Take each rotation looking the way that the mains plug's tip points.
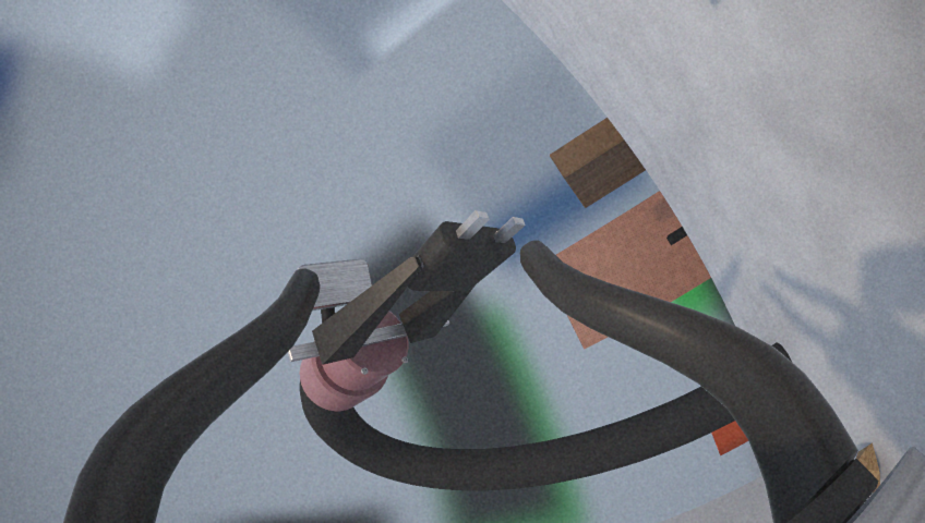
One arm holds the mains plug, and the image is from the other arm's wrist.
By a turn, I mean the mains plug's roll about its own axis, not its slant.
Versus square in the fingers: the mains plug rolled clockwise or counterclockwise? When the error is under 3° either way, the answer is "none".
counterclockwise
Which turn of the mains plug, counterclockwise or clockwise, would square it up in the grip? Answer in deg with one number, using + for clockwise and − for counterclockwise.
9.4
